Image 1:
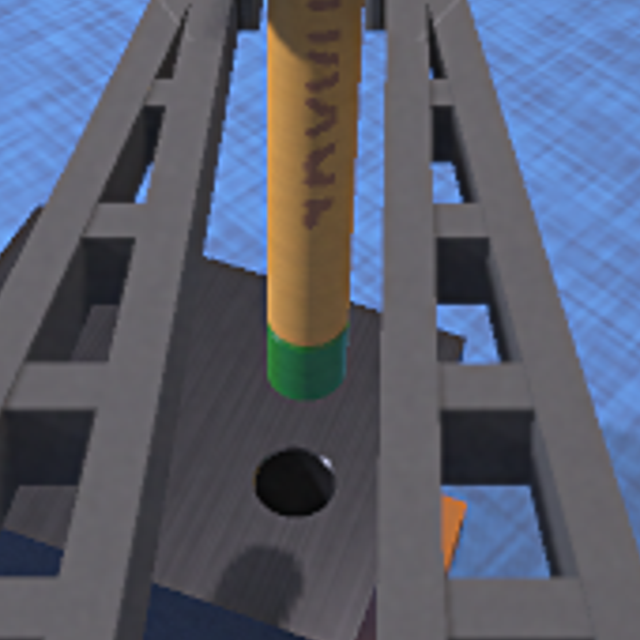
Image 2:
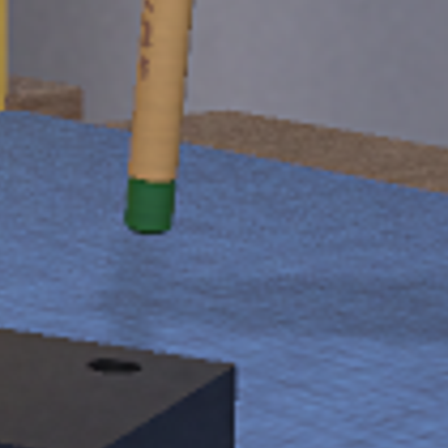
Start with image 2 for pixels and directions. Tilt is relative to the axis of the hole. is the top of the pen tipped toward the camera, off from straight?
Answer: yes
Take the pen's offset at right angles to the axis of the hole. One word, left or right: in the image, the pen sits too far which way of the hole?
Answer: right
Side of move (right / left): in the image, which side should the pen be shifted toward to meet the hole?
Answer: Left
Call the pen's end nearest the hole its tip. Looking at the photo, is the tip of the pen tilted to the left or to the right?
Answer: To the left.
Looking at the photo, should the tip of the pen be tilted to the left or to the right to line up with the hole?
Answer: To the right.
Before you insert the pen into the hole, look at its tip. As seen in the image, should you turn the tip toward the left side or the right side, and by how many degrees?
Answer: The right side, 3 degrees
